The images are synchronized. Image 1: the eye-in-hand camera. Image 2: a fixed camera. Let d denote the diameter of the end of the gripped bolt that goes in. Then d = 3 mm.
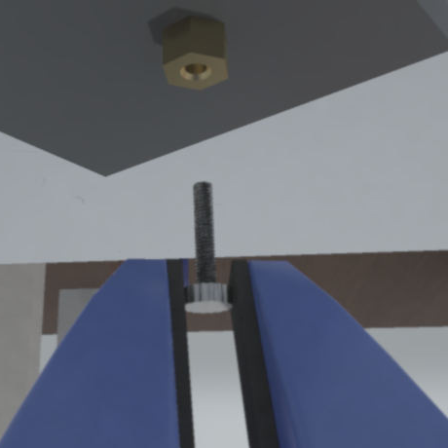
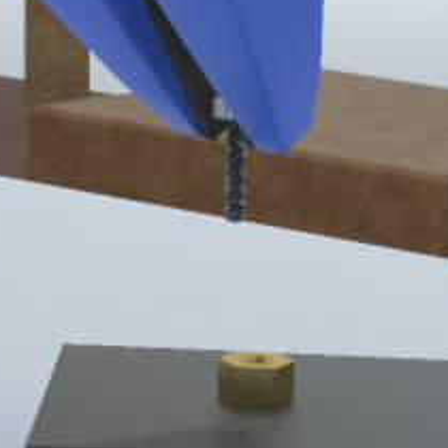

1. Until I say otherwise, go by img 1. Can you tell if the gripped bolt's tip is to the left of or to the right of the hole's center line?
Right
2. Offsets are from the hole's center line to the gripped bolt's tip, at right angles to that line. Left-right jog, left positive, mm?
0.8 mm
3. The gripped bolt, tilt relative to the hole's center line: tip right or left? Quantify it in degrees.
Left, 1°
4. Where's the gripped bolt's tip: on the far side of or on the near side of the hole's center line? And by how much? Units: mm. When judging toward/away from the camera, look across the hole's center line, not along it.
Near side, 5.4 mm
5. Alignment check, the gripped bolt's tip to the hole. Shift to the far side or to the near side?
Far side
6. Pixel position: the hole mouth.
(195, 72)
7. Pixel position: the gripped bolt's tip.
(202, 184)
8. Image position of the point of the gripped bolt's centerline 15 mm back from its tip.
(206, 283)
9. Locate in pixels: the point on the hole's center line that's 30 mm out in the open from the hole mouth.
(198, 244)
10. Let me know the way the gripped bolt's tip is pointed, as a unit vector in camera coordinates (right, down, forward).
[-0.01, -0.94, 0.33]
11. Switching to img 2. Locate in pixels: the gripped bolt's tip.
(235, 220)
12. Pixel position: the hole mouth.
(256, 359)
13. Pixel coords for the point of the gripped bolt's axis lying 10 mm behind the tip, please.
(235, 155)
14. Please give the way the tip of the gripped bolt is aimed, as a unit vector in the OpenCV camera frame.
[-0.07, 0.96, 0.27]
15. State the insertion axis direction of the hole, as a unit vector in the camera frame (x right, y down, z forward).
[-0.09, 0.96, 0.27]
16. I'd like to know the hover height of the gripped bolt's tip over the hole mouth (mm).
22.5 mm
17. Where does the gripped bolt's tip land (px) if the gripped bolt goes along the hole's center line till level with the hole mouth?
(230, 364)
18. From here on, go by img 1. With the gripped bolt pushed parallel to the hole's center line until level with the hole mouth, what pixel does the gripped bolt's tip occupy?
(200, 53)
